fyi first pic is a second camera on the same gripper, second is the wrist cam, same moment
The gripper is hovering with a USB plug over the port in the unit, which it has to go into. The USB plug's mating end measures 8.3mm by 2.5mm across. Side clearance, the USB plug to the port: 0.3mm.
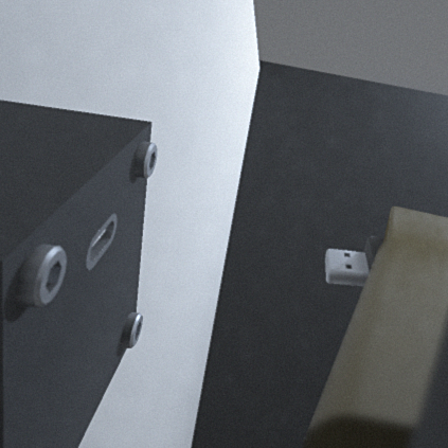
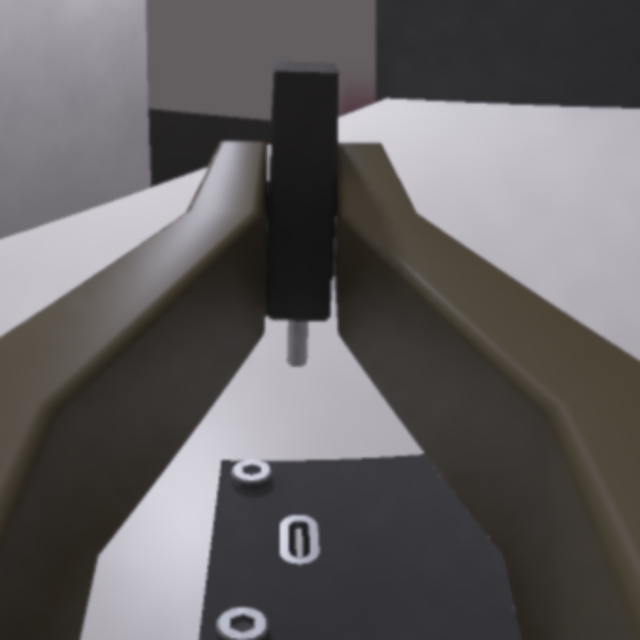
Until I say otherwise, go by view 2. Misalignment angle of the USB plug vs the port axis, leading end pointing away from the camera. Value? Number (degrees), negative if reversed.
-0.1
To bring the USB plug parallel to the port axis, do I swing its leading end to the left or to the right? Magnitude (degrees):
right, 2.1°
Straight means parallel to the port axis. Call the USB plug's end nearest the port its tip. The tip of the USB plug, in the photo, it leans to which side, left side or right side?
left
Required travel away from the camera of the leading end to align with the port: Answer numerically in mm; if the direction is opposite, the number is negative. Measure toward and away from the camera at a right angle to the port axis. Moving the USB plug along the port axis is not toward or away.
2.3
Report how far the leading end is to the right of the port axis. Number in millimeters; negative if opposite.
-0.1
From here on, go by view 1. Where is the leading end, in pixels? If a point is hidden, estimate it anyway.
x=327, y=265
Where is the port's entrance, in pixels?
x=102, y=240
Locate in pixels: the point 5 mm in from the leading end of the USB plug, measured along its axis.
x=355, y=268
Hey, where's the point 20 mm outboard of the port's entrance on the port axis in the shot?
x=239, y=251
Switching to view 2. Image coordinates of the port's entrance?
x=299, y=538
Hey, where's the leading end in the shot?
x=296, y=352
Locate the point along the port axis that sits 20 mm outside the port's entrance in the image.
x=298, y=434
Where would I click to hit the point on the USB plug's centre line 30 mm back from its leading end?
x=304, y=120
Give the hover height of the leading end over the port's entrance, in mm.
34.5 mm
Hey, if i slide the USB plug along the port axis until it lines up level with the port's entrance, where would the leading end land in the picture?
x=298, y=548
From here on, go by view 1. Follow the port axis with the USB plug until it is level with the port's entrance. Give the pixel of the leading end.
x=95, y=247
